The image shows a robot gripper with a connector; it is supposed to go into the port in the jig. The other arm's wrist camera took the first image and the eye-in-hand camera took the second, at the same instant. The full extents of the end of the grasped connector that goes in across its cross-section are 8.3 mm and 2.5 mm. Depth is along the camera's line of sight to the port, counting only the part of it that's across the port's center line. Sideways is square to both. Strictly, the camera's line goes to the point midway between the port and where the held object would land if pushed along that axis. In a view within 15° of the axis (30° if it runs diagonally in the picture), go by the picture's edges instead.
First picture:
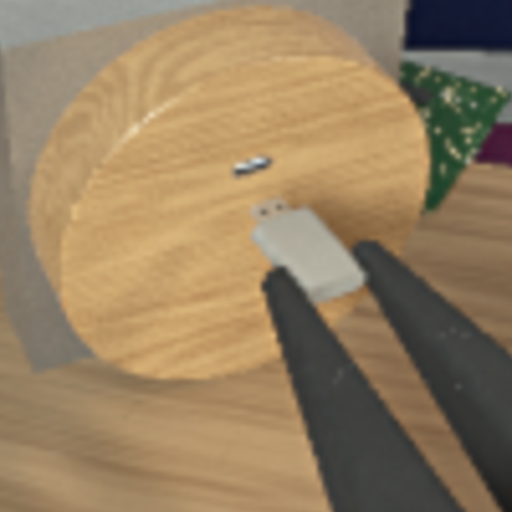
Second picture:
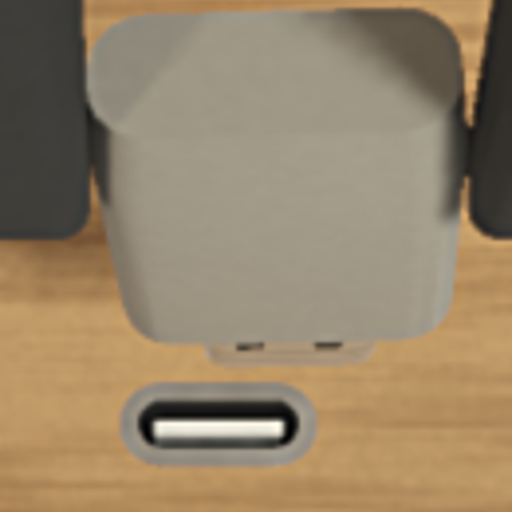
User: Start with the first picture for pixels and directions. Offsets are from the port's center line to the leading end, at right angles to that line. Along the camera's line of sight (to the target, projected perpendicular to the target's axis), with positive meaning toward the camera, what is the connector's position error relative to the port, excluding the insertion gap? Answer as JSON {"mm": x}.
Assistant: {"mm": 1.9}

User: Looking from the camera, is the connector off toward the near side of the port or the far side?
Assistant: Near side

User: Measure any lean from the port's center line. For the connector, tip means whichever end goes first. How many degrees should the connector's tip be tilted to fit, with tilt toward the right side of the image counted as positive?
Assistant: 3°
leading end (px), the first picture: [265, 204]
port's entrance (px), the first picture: [251, 166]
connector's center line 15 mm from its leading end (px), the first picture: [299, 245]
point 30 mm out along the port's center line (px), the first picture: [311, 248]
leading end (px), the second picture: [290, 343]
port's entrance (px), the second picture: [218, 424]
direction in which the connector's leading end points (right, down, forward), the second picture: [0.07, 0.30, 0.95]
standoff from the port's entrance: 13.7 mm
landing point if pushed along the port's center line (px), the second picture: [278, 432]
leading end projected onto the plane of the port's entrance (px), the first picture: [239, 168]
